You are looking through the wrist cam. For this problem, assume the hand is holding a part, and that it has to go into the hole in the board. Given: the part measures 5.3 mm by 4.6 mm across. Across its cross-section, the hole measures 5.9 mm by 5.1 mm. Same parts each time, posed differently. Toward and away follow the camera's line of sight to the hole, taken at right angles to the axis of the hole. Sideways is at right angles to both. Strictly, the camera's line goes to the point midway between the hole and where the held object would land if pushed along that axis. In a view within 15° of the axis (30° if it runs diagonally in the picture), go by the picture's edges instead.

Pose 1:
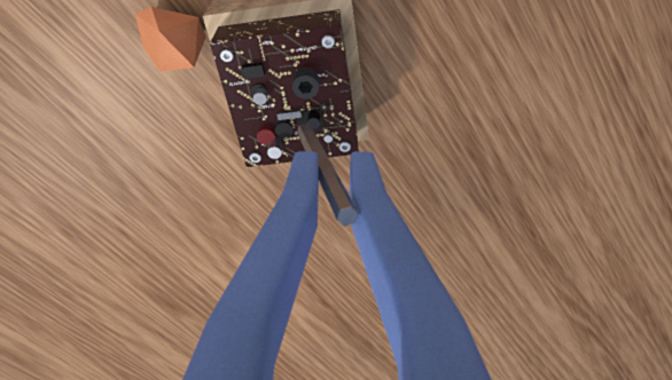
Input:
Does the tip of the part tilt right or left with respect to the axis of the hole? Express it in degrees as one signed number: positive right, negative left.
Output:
-10
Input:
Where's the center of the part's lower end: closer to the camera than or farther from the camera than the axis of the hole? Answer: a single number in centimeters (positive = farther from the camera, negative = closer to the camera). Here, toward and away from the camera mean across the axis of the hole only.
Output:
0.40
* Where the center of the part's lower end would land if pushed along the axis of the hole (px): (307, 96)

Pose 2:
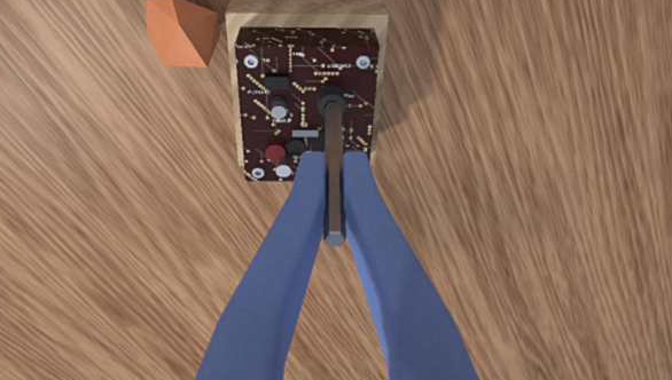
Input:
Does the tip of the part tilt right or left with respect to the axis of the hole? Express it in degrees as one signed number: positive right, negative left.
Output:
2
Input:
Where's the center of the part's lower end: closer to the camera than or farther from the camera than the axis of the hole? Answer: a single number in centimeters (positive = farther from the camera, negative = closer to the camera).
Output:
-0.35
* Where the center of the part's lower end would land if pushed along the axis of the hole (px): (332, 98)

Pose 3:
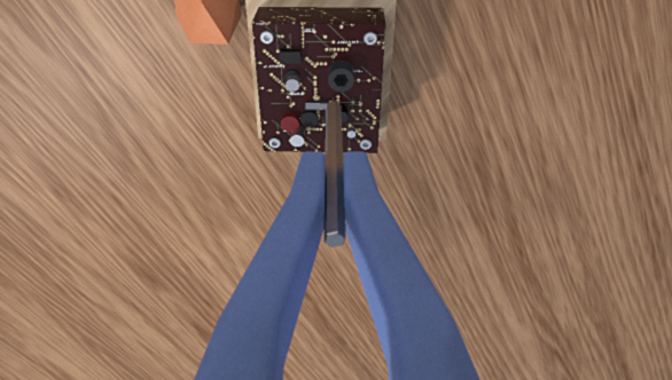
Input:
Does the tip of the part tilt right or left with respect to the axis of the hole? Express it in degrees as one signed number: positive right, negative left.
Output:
-2
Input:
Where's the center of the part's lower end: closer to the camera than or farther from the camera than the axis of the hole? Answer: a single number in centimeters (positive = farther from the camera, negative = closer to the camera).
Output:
-0.18
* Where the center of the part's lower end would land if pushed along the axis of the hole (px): (334, 75)

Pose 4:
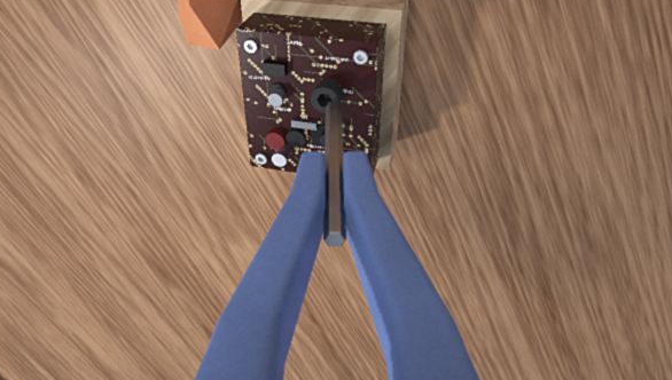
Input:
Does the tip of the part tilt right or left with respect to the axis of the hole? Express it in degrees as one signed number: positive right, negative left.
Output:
-13
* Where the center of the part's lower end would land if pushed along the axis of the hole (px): (334, 105)
